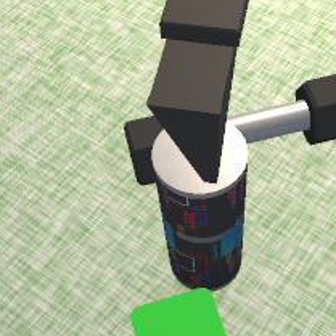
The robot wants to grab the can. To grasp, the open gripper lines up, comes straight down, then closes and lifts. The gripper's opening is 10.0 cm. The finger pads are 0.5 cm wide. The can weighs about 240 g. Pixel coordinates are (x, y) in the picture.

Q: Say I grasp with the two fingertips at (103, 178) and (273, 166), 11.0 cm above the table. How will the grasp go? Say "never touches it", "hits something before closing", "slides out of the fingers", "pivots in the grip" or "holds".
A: holds
